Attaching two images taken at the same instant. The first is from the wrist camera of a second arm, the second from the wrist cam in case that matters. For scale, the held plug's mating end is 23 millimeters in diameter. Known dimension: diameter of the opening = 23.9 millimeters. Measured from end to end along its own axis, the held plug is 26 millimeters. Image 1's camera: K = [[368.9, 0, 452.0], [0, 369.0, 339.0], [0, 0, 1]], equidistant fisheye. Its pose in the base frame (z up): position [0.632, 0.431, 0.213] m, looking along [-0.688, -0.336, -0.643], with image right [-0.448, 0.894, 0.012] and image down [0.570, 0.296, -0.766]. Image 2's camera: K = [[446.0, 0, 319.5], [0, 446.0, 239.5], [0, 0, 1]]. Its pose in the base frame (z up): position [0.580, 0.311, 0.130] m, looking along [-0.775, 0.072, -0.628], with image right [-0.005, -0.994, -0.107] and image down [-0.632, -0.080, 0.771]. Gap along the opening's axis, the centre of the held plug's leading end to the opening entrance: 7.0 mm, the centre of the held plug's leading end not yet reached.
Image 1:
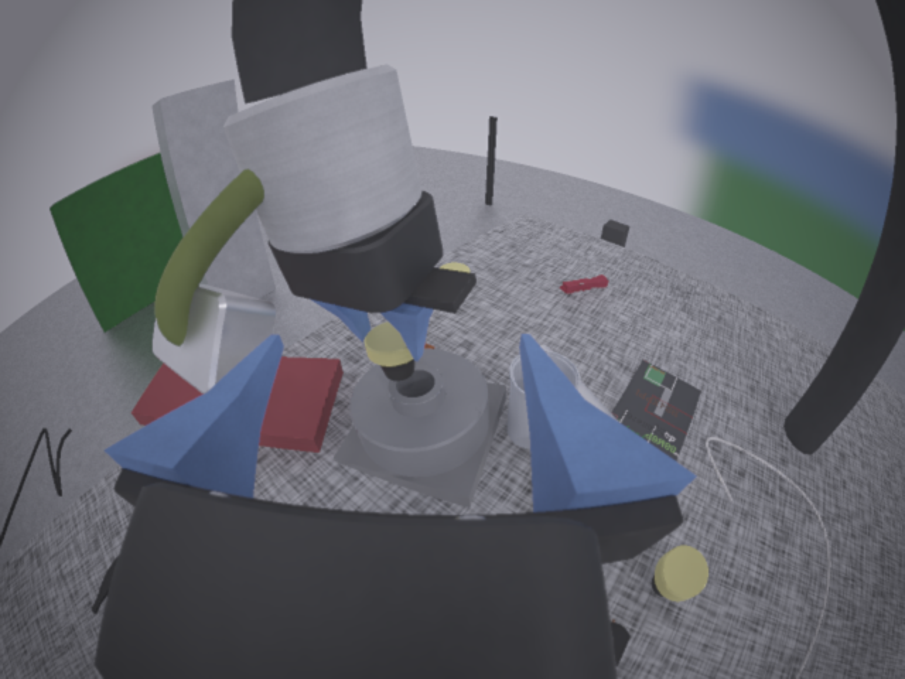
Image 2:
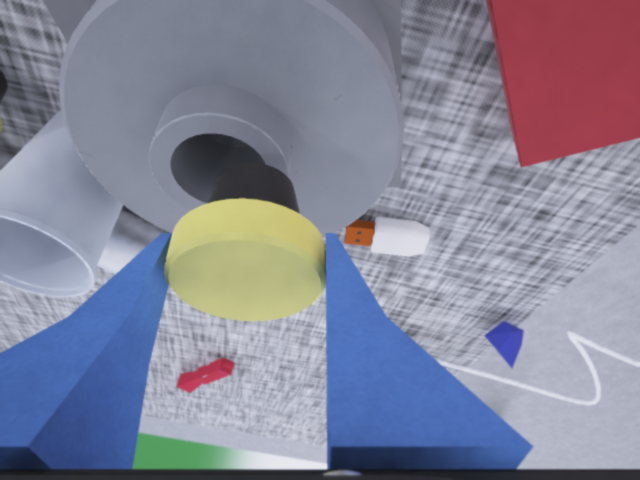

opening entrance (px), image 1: [415, 383]
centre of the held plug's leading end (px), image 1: [399, 370]
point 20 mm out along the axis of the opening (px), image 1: [409, 358]
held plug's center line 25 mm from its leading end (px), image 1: [392, 337]
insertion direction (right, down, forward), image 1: [0.09, 0.78, 0.61]
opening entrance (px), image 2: [220, 173]
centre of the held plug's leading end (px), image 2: [256, 191]
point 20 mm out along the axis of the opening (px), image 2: [206, 234]
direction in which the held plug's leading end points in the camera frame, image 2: [-0.01, -0.79, 0.61]
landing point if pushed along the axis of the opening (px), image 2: [258, 171]
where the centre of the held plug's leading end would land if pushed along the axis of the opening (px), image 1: [401, 379]
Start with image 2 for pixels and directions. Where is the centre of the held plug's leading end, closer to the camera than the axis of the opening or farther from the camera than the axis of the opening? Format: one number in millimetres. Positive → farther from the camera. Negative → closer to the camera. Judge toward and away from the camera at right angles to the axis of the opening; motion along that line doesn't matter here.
-2.9
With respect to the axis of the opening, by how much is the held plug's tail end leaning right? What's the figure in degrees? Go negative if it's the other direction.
1
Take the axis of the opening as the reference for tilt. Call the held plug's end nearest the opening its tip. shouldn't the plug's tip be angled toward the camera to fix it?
no
